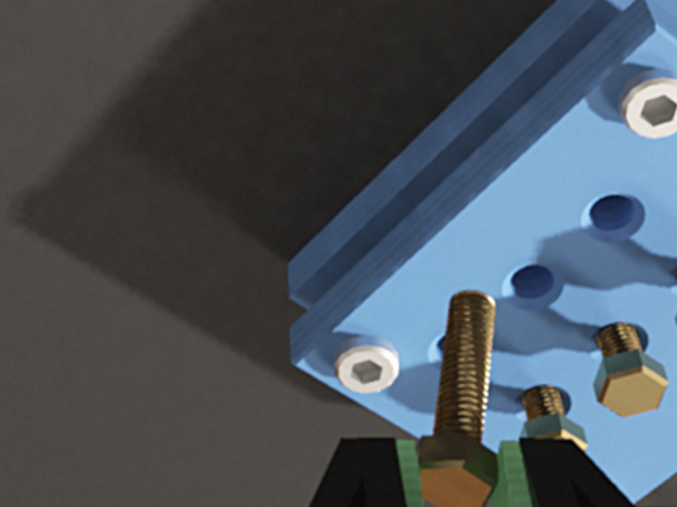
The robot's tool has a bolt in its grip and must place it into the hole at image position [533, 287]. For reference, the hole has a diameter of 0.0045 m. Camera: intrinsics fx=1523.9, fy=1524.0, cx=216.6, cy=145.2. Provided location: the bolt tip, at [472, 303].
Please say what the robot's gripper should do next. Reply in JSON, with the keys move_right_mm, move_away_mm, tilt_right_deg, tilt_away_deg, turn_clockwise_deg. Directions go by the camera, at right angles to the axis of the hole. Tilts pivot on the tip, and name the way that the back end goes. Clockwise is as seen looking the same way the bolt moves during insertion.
{"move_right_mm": 5.7, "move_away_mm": 15.9, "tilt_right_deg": 13, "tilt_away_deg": -8, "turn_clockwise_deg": 0}
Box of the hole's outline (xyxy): [510, 270, 555, 304]
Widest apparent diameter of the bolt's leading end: 48 px
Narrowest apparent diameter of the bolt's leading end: 30 px
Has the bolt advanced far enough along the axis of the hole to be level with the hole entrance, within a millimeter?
No
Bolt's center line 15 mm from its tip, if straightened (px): [494, 431]
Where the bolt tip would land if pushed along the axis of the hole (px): [449, 172]
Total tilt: 15 degrees
